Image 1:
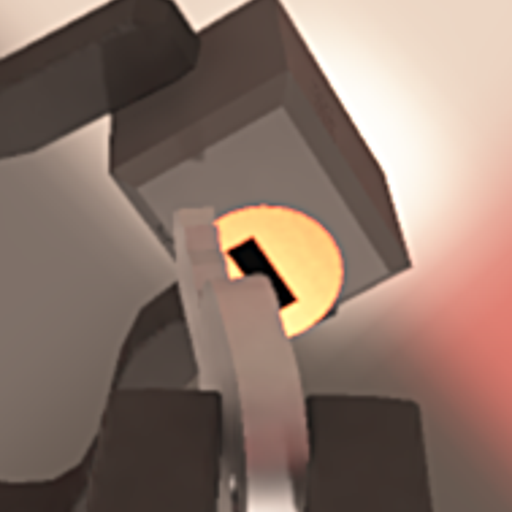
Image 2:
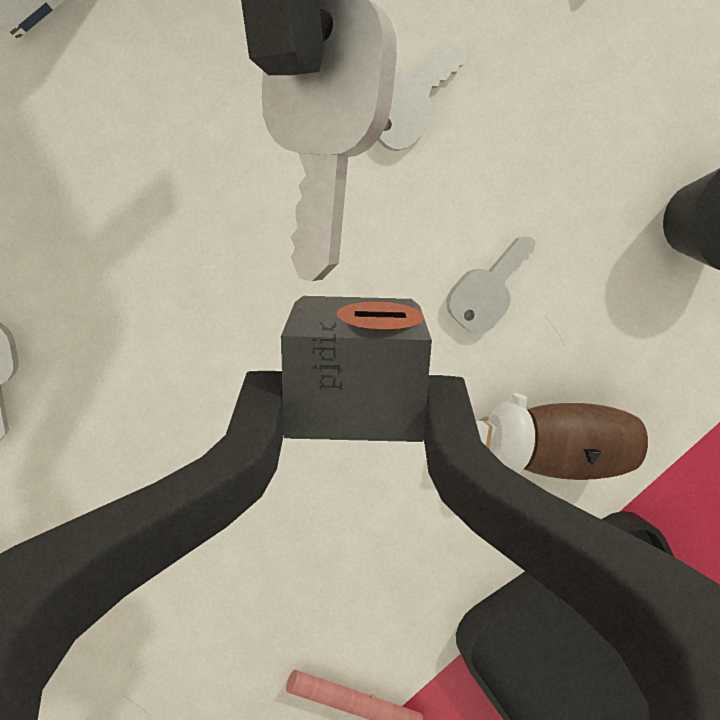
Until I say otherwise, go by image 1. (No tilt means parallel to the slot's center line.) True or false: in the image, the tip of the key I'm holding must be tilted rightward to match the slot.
True

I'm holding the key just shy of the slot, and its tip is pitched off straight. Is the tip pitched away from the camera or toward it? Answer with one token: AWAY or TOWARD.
TOWARD

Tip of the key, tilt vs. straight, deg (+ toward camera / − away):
2°

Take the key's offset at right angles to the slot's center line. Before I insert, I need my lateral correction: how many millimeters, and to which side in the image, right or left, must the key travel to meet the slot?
5.7 mm, right

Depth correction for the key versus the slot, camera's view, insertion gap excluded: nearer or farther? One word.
farther

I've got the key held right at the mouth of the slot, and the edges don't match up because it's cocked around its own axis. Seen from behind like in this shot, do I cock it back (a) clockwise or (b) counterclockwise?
b

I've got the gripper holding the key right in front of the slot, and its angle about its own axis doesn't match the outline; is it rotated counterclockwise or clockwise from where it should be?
It's rotated 32° clockwise from where it should be.
